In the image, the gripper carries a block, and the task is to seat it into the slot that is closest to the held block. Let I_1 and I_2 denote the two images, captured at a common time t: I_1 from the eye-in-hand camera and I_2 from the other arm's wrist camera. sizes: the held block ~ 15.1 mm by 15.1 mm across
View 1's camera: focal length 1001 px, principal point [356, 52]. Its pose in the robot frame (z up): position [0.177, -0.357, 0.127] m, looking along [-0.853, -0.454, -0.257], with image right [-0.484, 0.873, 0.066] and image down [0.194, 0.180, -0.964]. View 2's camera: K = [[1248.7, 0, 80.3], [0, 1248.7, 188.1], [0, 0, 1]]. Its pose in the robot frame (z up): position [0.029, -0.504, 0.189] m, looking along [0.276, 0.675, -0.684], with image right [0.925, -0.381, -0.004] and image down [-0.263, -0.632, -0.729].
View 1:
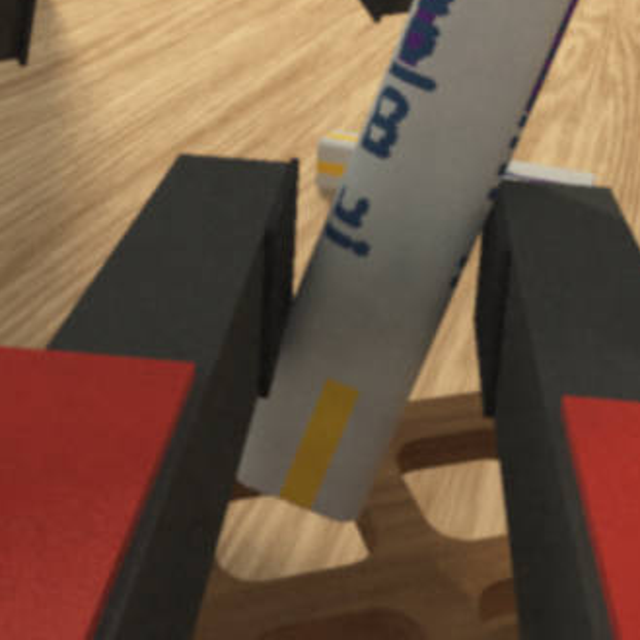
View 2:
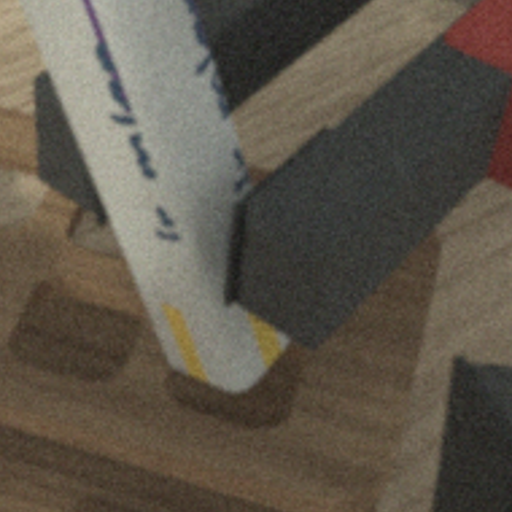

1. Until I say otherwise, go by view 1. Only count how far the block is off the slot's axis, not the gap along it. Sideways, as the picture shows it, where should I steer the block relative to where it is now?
Further left
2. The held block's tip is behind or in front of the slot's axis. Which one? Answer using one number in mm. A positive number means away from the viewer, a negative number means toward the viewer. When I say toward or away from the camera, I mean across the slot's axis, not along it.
+0.4
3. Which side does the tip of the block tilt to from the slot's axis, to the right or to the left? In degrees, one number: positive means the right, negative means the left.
-18
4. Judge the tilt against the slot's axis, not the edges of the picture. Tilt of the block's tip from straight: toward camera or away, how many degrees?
Toward, 7°
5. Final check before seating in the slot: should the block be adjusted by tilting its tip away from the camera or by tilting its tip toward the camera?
It should be adjusted by tilting its tip 7° away from the camera.
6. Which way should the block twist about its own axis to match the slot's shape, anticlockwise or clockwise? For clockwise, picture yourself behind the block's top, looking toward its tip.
Anticlockwise
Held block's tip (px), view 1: [298, 467]
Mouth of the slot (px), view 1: [287, 513]
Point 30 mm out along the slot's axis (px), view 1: [300, 275]
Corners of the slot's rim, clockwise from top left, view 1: [194, 473], [339, 451], [389, 556], [223, 588]
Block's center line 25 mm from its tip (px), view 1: [380, 270]
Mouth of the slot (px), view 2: [236, 370]
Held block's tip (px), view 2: [232, 343]
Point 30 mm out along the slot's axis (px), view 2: [255, 223]
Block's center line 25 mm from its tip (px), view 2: [184, 212]
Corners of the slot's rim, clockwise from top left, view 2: [193, 309], [312, 341], [283, 437], [156, 401]
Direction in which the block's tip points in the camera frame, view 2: [0.32, 0.75, 0.57]
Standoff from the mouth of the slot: 5.8 mm
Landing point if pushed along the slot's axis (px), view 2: [229, 369]
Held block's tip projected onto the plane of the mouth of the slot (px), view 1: [295, 511]
